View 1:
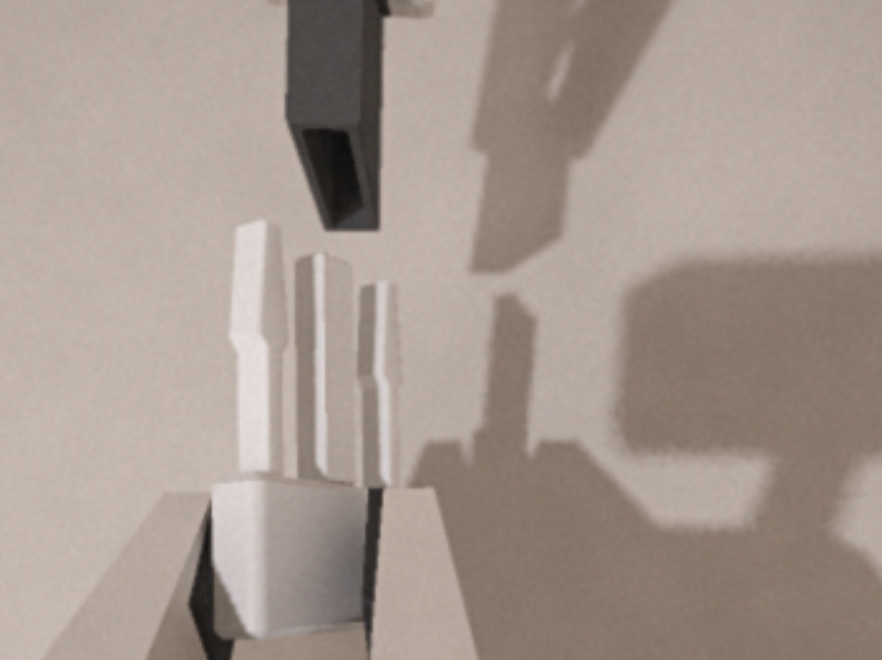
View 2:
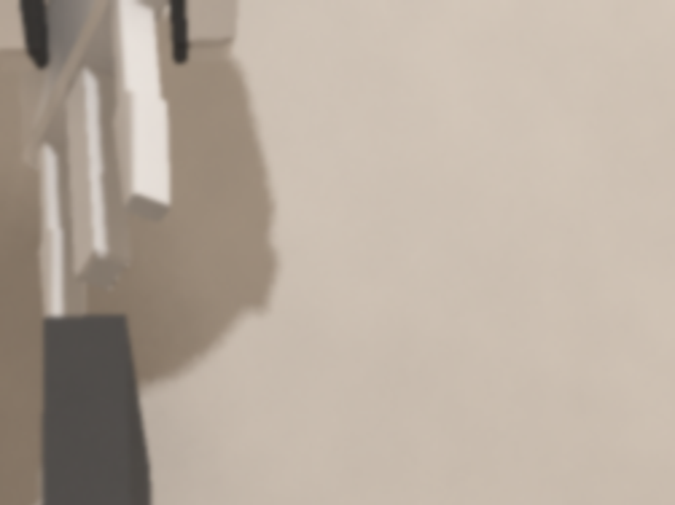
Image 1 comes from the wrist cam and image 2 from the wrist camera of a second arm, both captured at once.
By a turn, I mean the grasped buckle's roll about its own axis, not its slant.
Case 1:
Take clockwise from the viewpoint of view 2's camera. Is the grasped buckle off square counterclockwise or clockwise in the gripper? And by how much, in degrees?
Clockwise, 31 degrees

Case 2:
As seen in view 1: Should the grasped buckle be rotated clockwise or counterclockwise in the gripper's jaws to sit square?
Clockwise

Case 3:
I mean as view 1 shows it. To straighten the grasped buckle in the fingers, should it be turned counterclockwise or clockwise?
Clockwise
